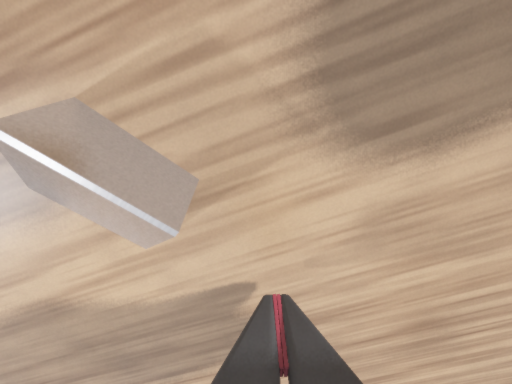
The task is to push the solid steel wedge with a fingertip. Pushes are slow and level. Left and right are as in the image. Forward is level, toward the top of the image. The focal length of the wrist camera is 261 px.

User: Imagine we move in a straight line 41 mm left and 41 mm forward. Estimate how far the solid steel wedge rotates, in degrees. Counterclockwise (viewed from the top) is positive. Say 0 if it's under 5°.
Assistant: 0

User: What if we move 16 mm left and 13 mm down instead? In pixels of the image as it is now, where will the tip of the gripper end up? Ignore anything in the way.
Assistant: [238, 274]
